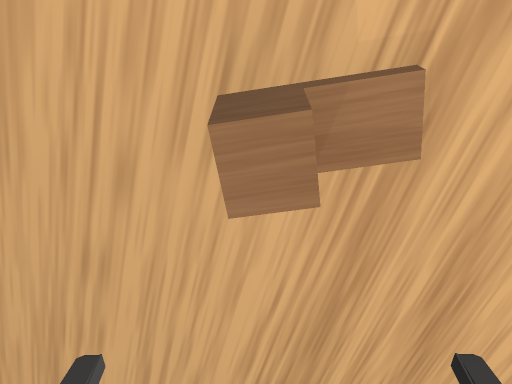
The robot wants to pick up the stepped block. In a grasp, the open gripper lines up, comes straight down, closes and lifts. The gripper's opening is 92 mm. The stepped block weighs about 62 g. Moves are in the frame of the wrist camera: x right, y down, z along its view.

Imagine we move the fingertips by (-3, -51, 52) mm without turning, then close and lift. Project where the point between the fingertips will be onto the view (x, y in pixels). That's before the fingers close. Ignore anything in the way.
(262, 175)

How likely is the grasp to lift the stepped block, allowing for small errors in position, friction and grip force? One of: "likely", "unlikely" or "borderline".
unlikely

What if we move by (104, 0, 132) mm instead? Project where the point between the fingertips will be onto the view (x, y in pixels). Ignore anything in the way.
(437, 265)

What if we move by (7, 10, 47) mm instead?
(289, 332)

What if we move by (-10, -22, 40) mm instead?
(243, 252)
